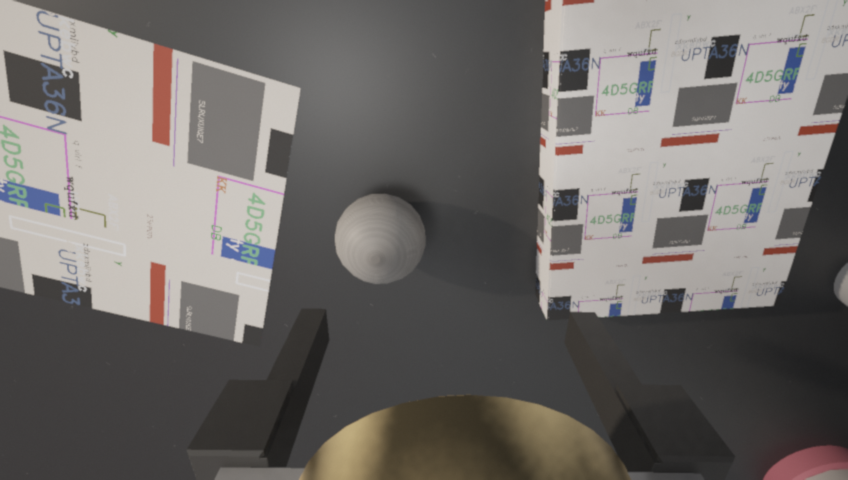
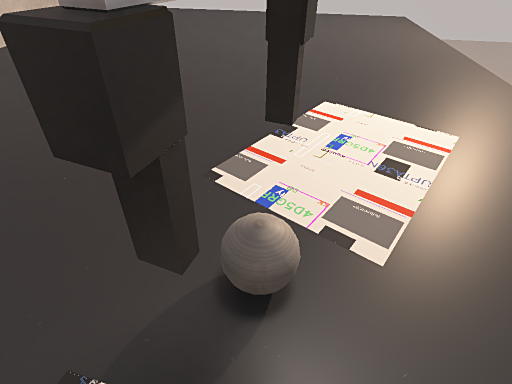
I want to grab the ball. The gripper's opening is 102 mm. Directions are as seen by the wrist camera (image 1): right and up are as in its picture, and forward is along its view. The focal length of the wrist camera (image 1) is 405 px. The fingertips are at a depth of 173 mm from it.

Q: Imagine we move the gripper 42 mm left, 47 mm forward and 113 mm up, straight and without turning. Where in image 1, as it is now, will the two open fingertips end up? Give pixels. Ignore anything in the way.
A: (270, 97) and (458, 99)

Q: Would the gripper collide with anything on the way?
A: No
